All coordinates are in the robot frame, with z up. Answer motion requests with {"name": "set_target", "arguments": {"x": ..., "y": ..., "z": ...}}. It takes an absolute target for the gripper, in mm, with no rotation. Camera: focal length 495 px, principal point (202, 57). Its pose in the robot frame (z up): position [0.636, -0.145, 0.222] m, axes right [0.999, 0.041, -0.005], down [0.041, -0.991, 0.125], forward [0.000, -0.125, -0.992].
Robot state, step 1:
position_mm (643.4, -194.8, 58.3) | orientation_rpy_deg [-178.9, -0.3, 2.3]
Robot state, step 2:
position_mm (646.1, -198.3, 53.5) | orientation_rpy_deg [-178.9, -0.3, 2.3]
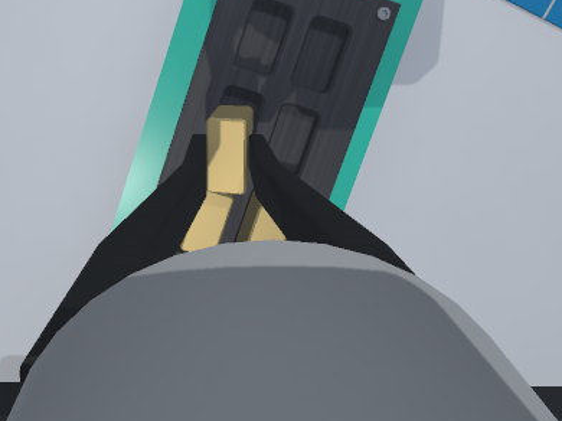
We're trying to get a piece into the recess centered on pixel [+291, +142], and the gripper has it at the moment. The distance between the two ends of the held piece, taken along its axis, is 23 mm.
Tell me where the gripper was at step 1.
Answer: (643.4, -194.8, 58.3)
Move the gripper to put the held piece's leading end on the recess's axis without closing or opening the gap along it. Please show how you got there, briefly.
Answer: Now at (646.1, -198.3, 53.5)
Move by (23.0, -2.4, 0.0)
x: 646.1 + 23.0 = 669.1
y: -198.3 - 2.4 = -200.7
z: 53.5 + 0.0 = 53.5
Answer: {"name": "set_target", "arguments": {"x": 669.1, "y": -200.7, "z": 53.5}}
